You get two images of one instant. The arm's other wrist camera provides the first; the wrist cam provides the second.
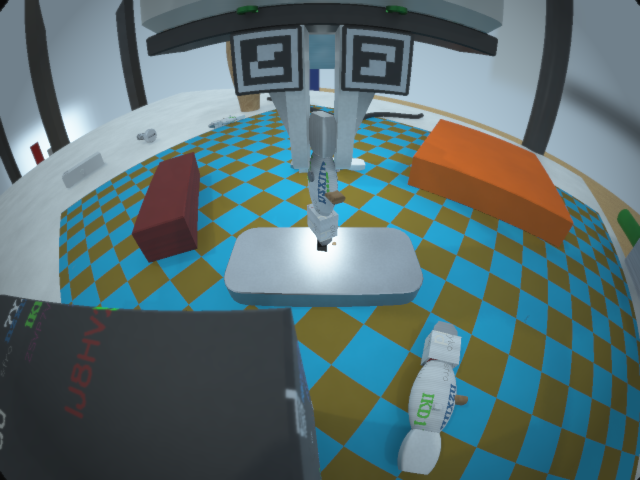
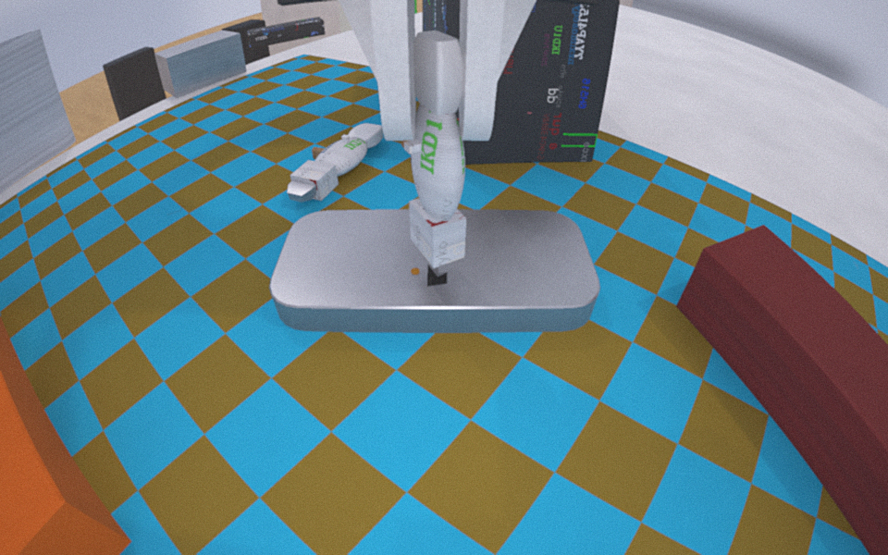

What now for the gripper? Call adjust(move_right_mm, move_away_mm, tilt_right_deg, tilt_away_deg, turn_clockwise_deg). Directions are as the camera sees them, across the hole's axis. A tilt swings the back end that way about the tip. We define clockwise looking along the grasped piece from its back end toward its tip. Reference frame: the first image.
adjust(-0.1, -0.1, 0, 0, 28)
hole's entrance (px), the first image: (322, 244)
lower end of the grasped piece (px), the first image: (322, 241)
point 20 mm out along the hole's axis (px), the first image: (322, 203)
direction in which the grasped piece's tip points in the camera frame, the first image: [0.00, 0.73, 0.68]
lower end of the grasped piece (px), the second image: (437, 267)
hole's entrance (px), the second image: (437, 271)
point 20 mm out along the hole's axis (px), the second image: (437, 198)
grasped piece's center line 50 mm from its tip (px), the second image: (436, 43)
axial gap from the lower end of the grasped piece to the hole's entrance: 1.3 mm
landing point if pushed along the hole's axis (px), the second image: (437, 272)
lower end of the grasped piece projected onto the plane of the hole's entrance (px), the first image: (322, 243)
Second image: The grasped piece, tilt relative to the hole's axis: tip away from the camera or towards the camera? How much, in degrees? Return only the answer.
0°
